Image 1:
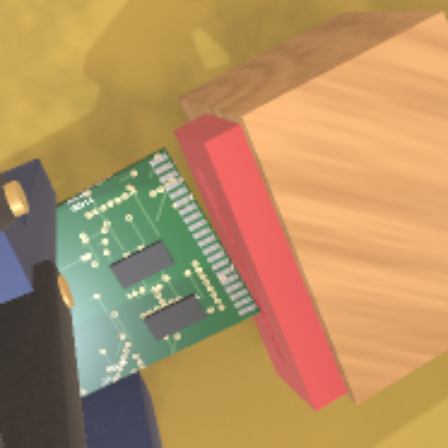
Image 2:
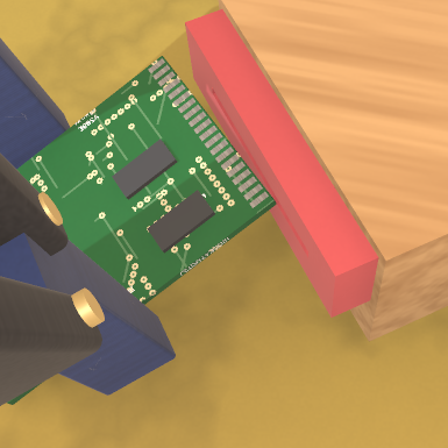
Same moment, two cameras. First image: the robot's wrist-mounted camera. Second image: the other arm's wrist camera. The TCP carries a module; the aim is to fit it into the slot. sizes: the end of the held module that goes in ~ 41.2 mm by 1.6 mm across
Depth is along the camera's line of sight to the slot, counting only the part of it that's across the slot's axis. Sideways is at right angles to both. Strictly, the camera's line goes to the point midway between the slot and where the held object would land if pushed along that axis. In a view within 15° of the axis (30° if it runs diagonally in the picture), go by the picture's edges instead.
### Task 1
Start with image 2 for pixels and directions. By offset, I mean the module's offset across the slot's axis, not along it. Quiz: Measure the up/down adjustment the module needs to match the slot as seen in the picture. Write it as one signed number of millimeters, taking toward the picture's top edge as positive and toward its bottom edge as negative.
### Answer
-9.7 mm

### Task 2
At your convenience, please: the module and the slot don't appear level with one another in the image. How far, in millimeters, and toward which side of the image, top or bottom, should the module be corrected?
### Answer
Toward the bottom, 9.7 mm

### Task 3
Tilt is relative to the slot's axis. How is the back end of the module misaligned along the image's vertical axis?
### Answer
Tilted down

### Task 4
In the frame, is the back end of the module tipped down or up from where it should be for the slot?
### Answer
down

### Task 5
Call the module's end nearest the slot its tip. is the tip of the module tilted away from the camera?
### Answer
no

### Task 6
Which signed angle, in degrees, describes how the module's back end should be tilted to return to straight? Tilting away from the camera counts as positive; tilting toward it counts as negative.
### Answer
-10°

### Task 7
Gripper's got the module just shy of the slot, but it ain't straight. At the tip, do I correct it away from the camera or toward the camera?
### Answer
Away

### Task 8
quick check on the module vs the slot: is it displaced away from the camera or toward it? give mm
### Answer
away from the camera, 7.1 mm

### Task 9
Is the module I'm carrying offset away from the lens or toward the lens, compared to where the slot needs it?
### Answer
It's offset away from the lens.
